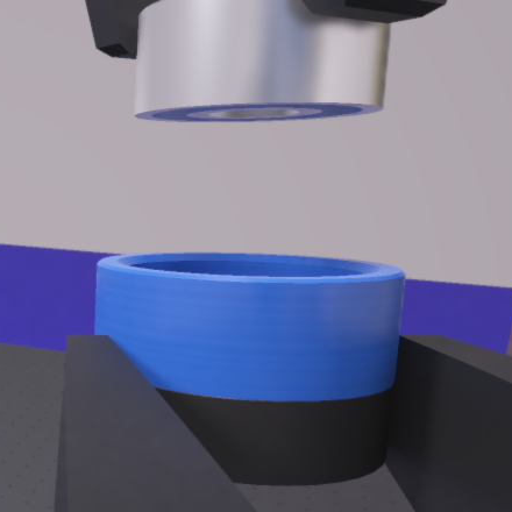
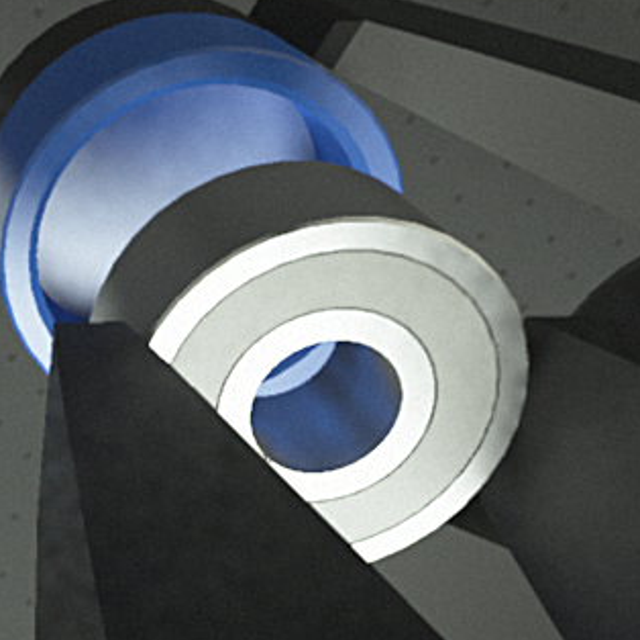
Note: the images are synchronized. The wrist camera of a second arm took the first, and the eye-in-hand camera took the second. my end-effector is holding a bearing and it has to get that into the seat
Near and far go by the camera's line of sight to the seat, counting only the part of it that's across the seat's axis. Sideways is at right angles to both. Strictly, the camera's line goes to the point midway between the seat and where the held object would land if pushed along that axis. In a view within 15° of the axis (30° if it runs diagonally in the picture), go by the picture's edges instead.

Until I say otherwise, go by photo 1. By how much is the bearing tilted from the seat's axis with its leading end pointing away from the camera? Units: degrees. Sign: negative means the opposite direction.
0
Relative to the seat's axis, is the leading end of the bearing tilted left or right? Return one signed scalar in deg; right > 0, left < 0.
0
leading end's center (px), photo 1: (252, 113)
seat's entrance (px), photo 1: (242, 263)
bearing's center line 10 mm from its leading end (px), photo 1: (258, 32)
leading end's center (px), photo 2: (268, 334)
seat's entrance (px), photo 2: (202, 247)
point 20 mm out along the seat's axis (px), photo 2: (271, 338)
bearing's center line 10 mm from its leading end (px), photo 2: (312, 390)
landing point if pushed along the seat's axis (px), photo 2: (202, 247)
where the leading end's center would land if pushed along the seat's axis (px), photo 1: (242, 263)
